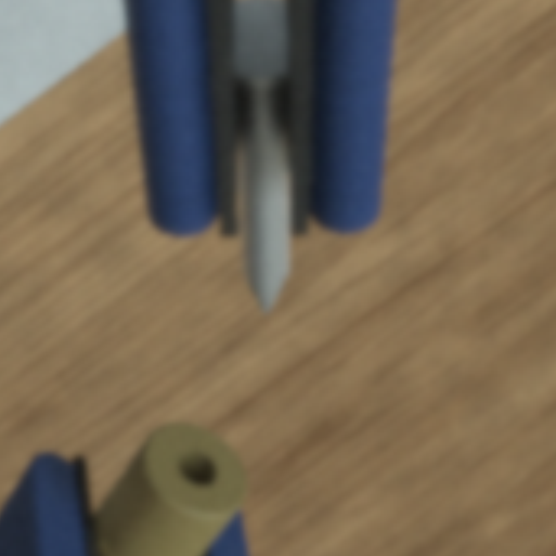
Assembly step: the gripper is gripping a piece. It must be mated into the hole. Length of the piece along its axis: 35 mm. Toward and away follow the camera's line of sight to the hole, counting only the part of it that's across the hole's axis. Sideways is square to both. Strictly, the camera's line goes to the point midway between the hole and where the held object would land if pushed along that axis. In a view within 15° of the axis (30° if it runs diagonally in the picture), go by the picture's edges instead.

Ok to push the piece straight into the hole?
Not yet. Swing the piece's back end 20.9° to the right and 19.8° away from the viewer, pivoting on its tip. Move the piece 4 mm to the right and 4 mm away from the viewer. Then guide it straight in.
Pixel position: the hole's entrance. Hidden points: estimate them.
[197, 467]
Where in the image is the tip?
[265, 311]
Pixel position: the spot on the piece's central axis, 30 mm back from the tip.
[261, 86]
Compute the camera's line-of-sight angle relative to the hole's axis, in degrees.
44.2°
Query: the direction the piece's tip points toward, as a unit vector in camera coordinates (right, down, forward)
[0.02, 0.55, 0.84]
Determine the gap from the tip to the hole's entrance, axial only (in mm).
27 mm
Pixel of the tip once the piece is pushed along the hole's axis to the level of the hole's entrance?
[153, 467]
